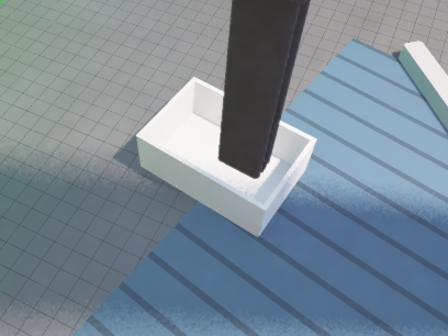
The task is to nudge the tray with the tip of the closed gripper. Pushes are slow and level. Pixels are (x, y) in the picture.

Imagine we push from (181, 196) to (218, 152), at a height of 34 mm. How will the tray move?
It slides along with almost no turn.
